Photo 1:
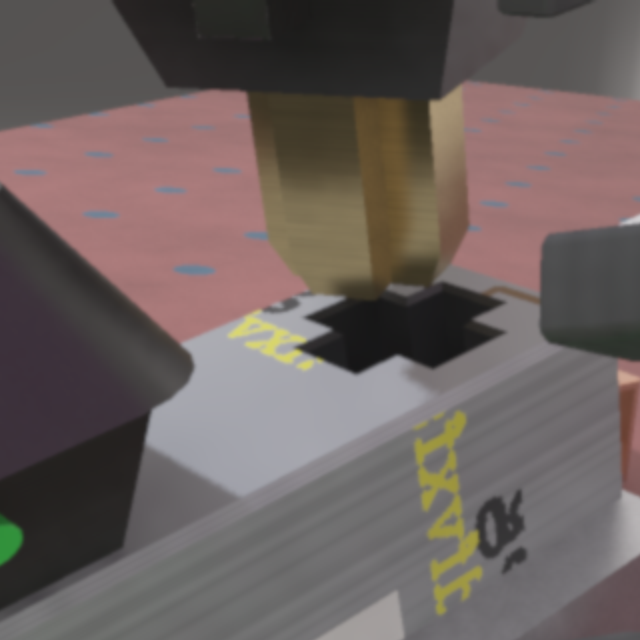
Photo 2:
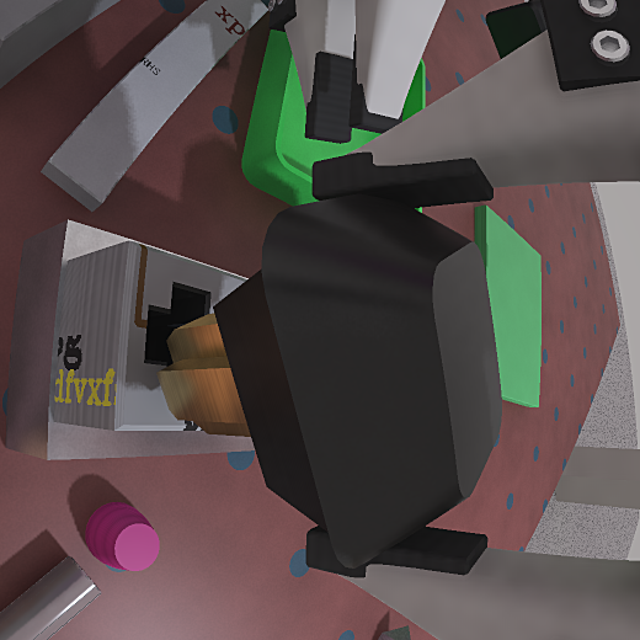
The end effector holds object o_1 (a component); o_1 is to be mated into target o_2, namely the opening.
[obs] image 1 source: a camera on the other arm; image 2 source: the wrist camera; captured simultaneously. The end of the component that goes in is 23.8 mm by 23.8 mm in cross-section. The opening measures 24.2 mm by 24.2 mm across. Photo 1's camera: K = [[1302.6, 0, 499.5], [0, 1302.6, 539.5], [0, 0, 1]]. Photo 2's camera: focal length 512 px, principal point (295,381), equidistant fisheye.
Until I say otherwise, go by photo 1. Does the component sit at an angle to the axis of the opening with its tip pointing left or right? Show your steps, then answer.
Tip at (373,269)
30 mm back along its center line: (348,30)
If it were straight, that would be at (339,31)
The difference has a component of 9.0 px right
At about 8.43 px/mm, that's 9.0 / 8.43 = 1.1 mm
Its rear end leans asin(1.1 / 30) = 2° that way, so its tip points left
Final answer: Left
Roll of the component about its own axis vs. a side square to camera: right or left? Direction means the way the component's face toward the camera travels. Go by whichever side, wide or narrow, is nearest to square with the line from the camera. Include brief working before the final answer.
Across its tip, its midline runs from (307,263) to (440,275)
Square to the camera, that would run from (300,275) to (444,262)
So it's rolled about 25° left
Final answer: Left
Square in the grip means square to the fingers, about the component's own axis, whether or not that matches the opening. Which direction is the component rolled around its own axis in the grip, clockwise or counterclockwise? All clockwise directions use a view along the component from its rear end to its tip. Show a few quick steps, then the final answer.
Across its tip, its midline runs from (307,263) to (440,275)
Square in the fingers, that would run from (324,253) to (425,285)
So it's rolled about 22° counterclockwise
Final answer: Counterclockwise
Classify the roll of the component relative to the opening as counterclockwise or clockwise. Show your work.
Across its tip, its midline runs from (307,263) to (440,275)
Matched to the opening, that would run from (328,252) to (421,287)
So it's rolled about 27° counterclockwise
Final answer: Counterclockwise
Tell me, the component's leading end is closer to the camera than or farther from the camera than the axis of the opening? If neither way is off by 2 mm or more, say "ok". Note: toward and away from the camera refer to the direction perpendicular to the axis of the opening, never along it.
Farther
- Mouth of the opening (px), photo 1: (402,324)
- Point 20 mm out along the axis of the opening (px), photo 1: (382,171)
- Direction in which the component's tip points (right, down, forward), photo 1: [0.04, 0.83, 0.55]
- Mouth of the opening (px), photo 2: (188,340)
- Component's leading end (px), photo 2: (192,374)
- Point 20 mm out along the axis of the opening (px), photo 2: (254,336)
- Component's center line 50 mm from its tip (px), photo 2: (402,366)
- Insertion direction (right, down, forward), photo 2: [-0.83, -0.01, 0.56]
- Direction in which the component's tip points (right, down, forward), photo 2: [-0.81, 0.02, 0.58]
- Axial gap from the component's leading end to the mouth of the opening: 4.8 mm
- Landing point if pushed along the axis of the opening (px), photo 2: (178,374)
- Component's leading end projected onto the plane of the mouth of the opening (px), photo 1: (377,302)
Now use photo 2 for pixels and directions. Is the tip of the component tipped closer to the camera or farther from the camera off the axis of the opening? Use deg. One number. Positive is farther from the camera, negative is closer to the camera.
1
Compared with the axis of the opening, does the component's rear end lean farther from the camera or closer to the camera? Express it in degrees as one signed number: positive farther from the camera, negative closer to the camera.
-1
